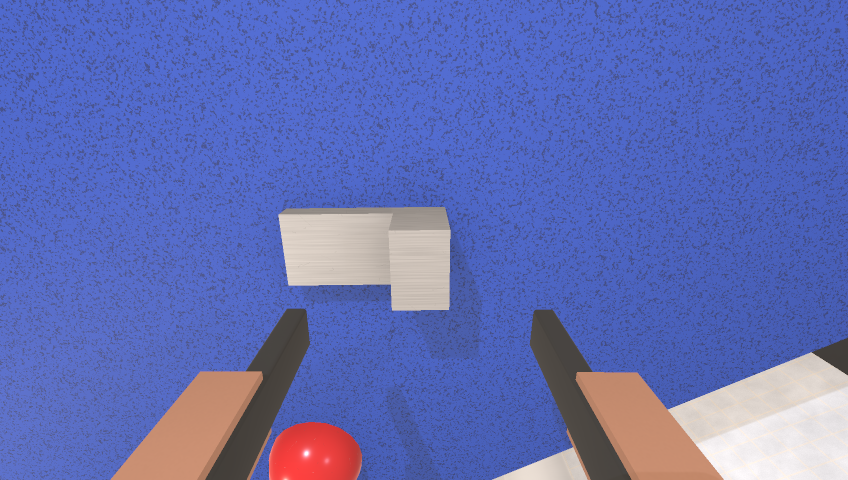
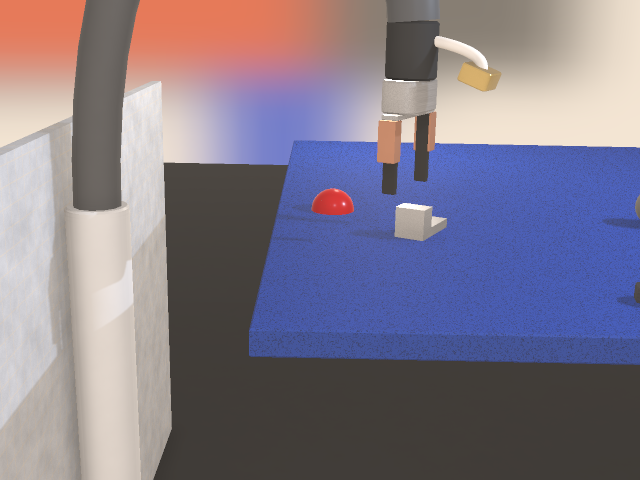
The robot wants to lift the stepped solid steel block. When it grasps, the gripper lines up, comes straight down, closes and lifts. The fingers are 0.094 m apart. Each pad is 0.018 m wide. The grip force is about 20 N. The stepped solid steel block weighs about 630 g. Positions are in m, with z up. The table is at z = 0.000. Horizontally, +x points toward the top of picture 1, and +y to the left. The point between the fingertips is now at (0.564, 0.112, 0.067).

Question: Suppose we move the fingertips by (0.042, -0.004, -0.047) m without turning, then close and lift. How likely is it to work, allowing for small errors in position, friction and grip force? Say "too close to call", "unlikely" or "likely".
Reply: too close to call

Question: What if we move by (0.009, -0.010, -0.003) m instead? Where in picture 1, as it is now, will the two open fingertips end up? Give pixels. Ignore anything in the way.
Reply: (331, 304) and (553, 305)

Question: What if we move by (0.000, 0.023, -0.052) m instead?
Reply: (292, 274) and (463, 275)

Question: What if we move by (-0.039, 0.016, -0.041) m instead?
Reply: (308, 346) and (476, 346)

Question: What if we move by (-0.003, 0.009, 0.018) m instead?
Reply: (271, 360) and (518, 360)
